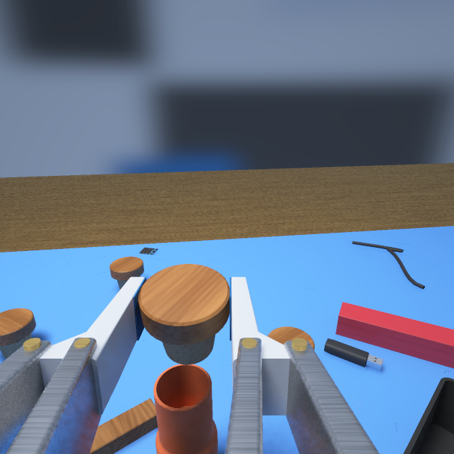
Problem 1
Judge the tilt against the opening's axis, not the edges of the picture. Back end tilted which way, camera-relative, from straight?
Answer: Toward the camera.
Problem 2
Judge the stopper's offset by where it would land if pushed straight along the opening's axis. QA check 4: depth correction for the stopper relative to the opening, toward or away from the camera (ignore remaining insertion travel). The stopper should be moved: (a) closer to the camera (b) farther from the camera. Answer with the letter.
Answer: b
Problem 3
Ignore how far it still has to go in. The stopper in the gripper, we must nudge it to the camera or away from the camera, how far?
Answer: Away from the camera, 6 mm.
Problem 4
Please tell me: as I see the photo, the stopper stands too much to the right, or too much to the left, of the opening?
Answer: Too much to the right
